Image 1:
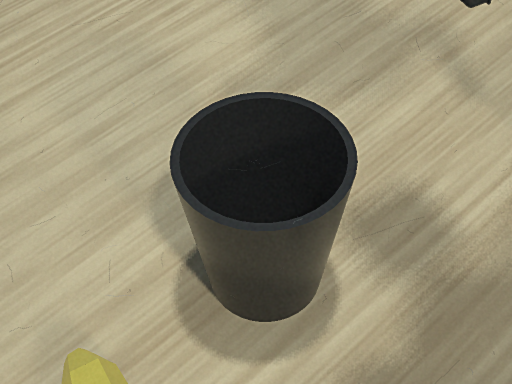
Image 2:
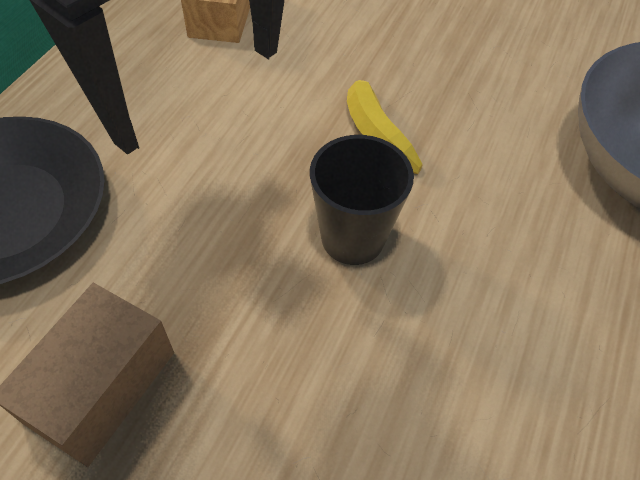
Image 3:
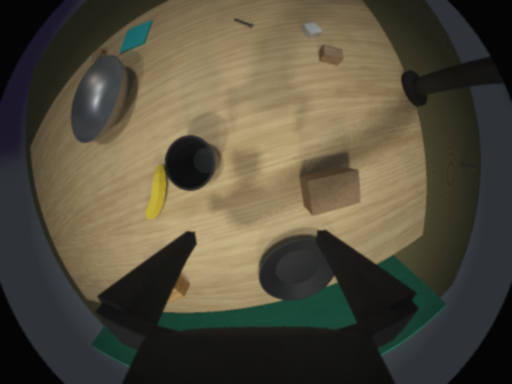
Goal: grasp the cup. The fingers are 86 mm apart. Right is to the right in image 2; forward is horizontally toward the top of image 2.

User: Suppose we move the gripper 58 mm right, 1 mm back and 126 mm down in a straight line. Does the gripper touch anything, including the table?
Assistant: No.
